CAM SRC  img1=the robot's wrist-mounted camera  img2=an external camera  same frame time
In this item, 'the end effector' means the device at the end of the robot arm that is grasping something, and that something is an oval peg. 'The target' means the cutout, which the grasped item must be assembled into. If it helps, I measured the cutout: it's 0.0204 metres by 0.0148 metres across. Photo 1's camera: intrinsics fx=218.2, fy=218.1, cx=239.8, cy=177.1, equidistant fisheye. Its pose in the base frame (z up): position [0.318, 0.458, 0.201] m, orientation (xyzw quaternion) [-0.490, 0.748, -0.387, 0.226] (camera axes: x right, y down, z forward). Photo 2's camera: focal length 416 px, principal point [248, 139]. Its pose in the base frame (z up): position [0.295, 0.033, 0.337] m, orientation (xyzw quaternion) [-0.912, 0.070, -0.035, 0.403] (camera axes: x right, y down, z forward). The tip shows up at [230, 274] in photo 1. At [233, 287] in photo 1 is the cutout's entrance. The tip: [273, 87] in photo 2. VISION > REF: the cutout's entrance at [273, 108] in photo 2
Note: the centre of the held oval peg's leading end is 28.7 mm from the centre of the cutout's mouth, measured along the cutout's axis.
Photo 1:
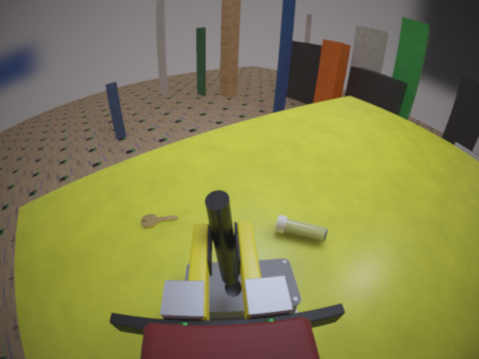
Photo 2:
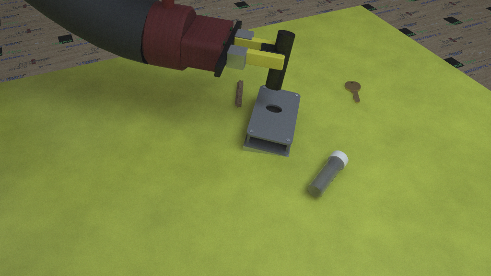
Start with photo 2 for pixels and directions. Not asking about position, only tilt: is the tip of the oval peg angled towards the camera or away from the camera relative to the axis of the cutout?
Towards
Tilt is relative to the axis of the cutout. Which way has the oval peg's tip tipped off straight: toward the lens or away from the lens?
Toward the lens, by 6°.
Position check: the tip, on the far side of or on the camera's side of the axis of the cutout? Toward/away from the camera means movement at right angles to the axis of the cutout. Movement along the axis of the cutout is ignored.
Far side
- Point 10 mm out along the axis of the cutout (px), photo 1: [233, 280]
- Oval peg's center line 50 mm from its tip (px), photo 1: [221, 225]
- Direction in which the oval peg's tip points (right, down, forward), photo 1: [0.07, 0.88, 0.47]
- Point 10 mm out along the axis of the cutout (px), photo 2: [275, 102]
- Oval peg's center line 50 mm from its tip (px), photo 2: [282, 48]
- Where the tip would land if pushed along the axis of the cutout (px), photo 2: [268, 105]
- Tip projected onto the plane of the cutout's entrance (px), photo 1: [230, 294]
